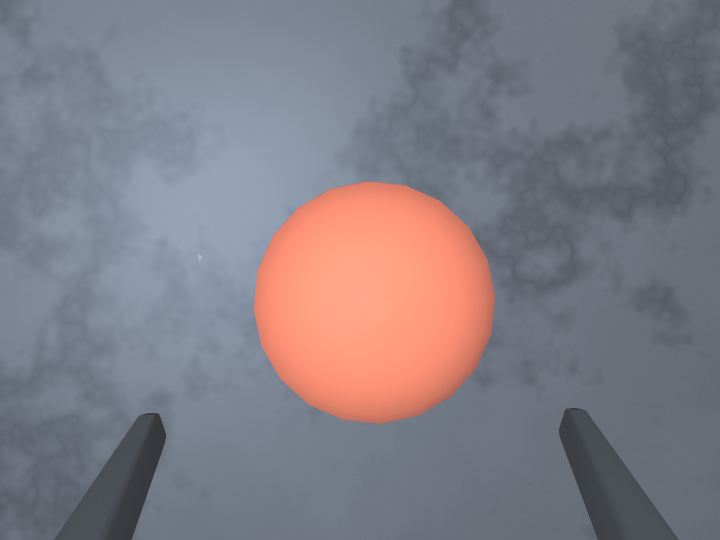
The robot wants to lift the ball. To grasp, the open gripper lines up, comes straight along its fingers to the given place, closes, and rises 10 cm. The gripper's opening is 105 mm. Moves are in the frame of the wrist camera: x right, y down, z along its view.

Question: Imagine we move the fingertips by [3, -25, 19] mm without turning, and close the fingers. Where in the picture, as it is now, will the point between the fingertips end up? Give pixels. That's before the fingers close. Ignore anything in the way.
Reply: [370, 319]

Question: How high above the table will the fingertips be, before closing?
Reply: 16 mm

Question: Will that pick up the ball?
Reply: Yes
